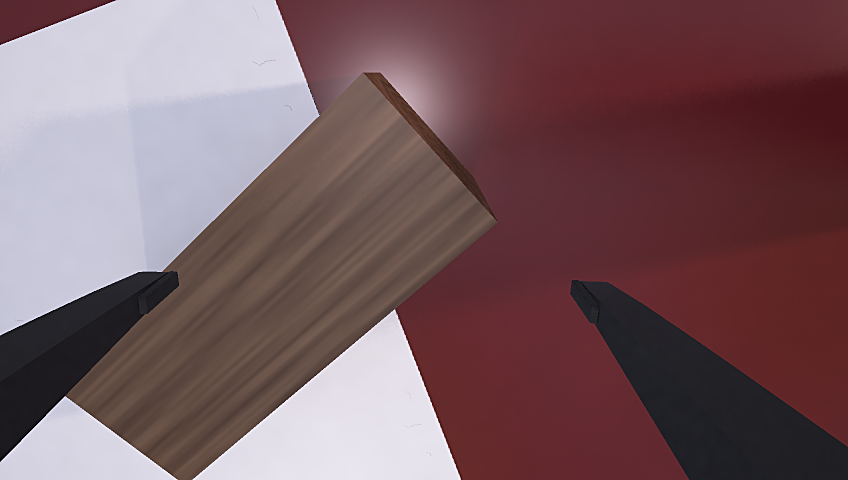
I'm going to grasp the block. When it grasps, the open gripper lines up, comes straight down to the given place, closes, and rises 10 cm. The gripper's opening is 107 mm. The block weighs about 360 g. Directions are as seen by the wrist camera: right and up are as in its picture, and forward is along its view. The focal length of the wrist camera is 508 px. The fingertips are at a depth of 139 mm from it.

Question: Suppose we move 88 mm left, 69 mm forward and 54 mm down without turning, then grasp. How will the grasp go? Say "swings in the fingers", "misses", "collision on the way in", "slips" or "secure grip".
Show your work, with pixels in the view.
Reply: Open fingertips: (44, 396) and (307, 401)
Their height above the table: 39 mm
Way in: clear.
The fingers overlap it by 30 mm from their tips.
They meet a corner or a slope.
That's too steep for friction to hold.
Answer: slips

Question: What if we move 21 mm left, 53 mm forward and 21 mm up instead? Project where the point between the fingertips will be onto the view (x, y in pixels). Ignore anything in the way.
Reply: (333, 216)

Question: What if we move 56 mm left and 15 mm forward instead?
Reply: (195, 278)

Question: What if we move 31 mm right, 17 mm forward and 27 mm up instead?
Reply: (481, 190)
